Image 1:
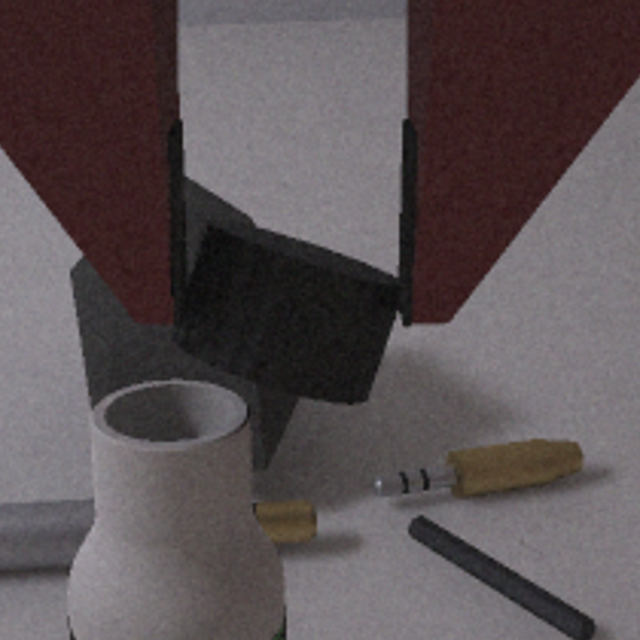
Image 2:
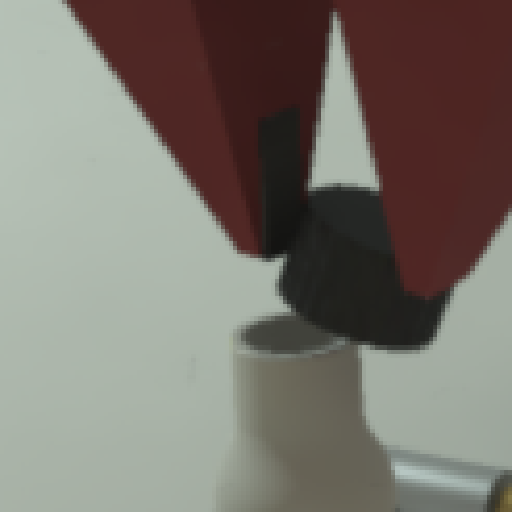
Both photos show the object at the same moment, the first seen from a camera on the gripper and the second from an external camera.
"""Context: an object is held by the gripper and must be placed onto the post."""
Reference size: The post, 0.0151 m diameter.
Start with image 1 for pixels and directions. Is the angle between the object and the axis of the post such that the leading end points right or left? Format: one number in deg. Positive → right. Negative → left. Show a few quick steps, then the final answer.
Leading end at (269, 366)
10 mm back along its center line: (303, 264)
If it were straight, that would be at (268, 264)
The difference has a component of 35.7 px right
At about 11.05 px/mm, that's 35.7 / 11.05 = 3.2 mm
Its tail end leans asin(3.2 / 10) = 19° that way, so its leading end points left
So: -19
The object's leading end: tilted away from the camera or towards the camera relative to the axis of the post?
towards
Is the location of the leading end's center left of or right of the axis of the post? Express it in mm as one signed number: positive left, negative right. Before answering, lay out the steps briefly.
Leading end at (269, 366), post at (170, 411)
Gap along the axis ≈ 4.6 mm
Pushed straight on, it lands at (269, 411)
Its miss has a component of 99.6 px right
Scale that way ≈ 10.68 px/mm
Offset = 99.6 / 10.68 = 9.3 mm
So: -9.3
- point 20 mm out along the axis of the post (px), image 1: (161, 206)
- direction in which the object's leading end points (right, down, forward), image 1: [-0.31, 0.94, 0.16]
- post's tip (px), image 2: (294, 333)
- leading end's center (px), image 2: (355, 310)
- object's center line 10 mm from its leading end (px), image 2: (384, 232)
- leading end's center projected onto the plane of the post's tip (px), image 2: (358, 348)
